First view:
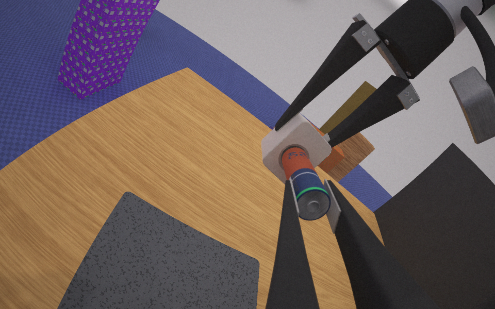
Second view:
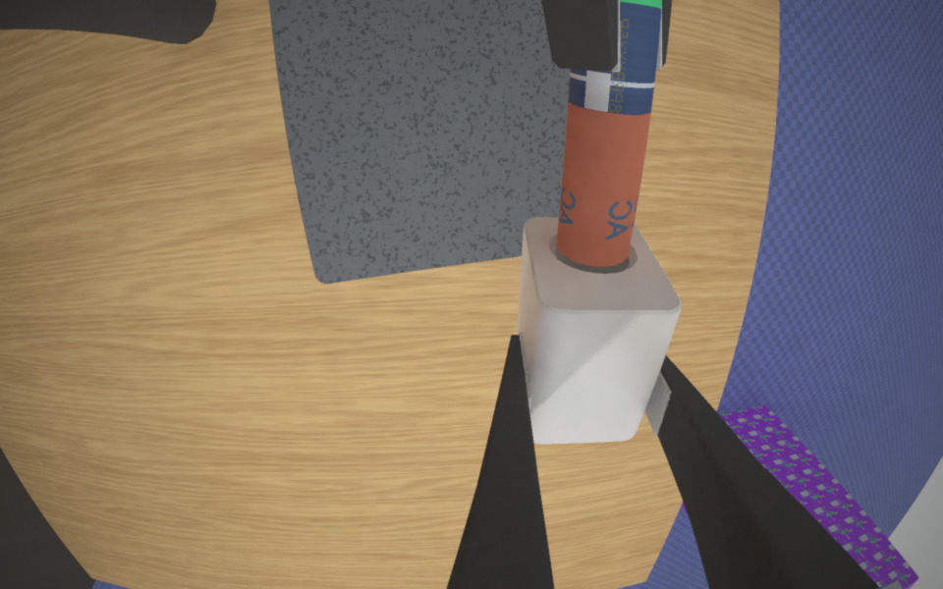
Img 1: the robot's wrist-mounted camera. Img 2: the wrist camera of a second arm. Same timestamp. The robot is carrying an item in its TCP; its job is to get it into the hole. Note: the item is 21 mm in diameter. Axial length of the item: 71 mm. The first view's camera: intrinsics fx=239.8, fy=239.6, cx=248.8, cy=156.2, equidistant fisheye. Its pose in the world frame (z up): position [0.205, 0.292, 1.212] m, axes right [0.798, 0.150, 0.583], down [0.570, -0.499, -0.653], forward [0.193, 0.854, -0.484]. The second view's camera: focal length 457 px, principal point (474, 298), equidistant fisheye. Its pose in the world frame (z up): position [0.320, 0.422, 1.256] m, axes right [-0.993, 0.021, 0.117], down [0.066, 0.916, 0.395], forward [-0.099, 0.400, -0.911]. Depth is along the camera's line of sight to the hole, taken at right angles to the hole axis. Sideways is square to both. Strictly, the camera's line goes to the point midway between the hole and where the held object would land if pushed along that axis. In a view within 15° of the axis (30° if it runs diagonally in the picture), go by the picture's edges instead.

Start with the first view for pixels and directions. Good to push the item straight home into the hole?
Yes. It's lined up and straight, so guide it straight in.
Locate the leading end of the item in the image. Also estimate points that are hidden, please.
(294, 159)
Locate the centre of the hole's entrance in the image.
(294, 159)
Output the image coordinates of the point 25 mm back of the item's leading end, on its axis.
(299, 172)
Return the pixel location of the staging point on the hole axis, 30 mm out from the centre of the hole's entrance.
(300, 174)
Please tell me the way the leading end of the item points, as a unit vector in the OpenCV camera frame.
[0.02, -0.36, 0.93]
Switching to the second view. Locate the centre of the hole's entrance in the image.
(593, 249)
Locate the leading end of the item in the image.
(592, 248)
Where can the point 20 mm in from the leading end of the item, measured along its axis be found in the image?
(601, 183)
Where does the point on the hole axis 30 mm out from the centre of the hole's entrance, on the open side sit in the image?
(607, 148)
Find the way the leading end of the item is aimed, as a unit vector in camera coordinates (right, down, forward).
[0.00, 0.81, 0.58]
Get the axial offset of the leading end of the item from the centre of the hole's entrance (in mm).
0
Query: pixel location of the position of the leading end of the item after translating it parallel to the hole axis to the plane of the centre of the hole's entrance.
(592, 249)
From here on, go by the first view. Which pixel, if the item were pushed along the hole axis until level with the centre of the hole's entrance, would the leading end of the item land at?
(294, 159)
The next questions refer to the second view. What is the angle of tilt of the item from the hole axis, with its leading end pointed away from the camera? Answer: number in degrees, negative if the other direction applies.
-0.2
